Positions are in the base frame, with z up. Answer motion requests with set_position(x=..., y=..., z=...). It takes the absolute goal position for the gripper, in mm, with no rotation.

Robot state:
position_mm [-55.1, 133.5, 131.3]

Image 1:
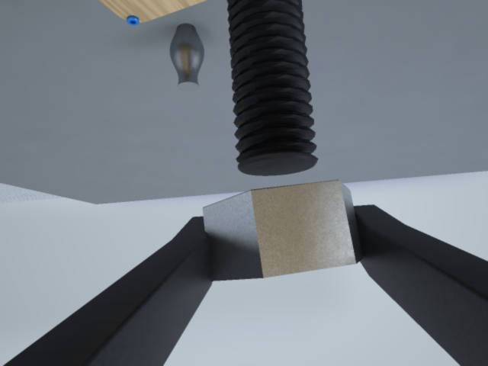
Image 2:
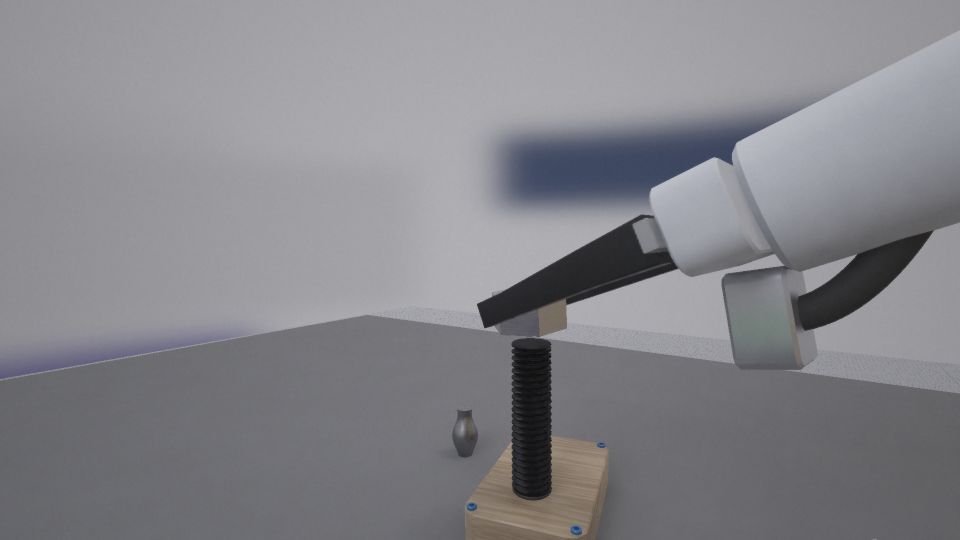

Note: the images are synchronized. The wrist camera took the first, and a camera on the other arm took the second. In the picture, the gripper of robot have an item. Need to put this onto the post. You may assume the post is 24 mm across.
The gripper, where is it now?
[-55.1, 133.5, 131.3]
